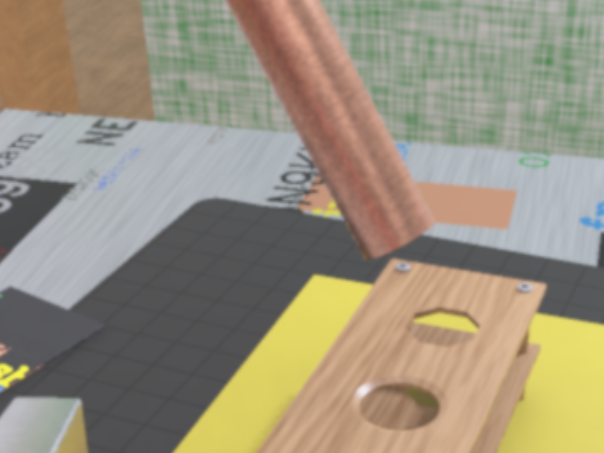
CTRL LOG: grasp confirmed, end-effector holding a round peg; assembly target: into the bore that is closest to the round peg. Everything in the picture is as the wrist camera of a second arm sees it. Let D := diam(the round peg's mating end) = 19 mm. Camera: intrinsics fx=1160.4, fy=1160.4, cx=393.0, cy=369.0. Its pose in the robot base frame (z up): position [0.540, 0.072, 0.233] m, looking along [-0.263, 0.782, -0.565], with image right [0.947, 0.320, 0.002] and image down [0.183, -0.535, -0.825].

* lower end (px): (400, 240)
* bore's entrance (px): (399, 402)
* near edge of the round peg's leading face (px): (394, 249)
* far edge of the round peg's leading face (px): (405, 231)
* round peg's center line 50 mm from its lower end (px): (298, 48)
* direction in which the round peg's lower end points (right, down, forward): [0.47, 0.85, 0.23]
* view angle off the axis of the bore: 53.9°
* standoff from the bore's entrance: 47.9 mm
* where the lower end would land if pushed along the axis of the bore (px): (399, 402)
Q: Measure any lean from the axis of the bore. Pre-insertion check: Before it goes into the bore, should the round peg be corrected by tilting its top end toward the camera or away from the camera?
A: Its top end should be tilted 19.0° toward the camera.
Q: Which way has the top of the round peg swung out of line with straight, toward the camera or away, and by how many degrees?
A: Away from the camera, 19.0°
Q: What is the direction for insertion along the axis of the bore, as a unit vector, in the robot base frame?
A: [0.00, 0.00, -1.00]
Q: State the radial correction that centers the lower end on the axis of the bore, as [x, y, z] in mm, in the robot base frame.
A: [0.2, -0.1, 0.0]
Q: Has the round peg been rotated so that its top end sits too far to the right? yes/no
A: no
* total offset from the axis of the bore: 0.3 mm
